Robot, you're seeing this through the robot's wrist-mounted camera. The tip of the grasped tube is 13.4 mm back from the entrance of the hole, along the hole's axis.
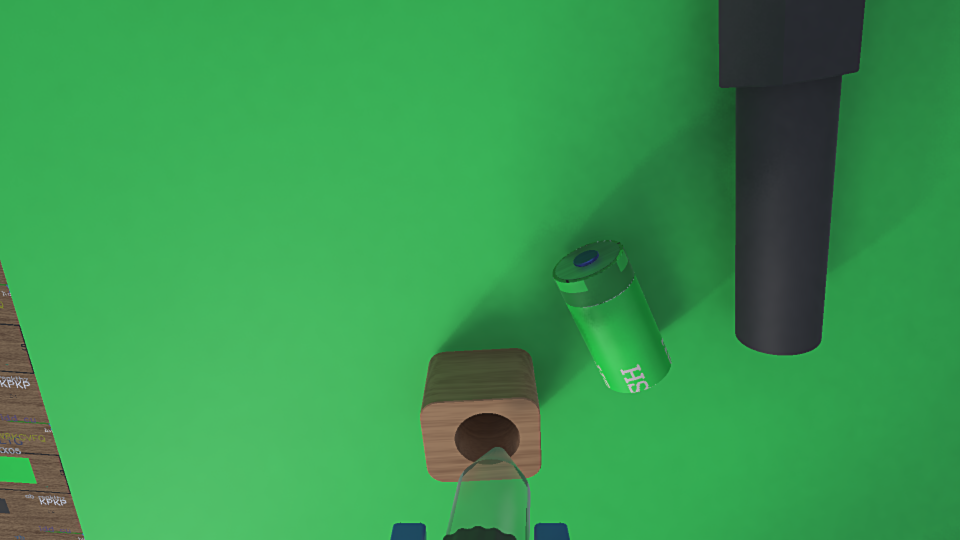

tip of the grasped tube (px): (498, 454)
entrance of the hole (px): (487, 439)
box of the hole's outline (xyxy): [454, 412, 520, 464]
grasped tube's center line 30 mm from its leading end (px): (490, 516)
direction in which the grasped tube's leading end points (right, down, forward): [0.10, -0.23, 0.97]
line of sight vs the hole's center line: 41.2 degrees
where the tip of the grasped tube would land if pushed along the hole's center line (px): (497, 427)
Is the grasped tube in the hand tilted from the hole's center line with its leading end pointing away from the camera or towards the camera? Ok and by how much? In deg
away, 10.1 degrees
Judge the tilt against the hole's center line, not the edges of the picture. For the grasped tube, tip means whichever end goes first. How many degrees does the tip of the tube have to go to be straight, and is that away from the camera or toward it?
10.1°, toward the camera
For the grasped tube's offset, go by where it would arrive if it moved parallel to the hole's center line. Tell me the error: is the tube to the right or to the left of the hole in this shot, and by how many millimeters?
To the right, 3.5 millimeters
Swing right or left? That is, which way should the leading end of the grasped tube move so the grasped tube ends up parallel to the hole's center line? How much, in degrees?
left, 5.3 degrees
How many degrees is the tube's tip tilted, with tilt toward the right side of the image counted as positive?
5.3°
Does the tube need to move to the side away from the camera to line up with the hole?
Yes
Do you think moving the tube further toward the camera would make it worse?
Yes
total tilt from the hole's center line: 11.4 degrees
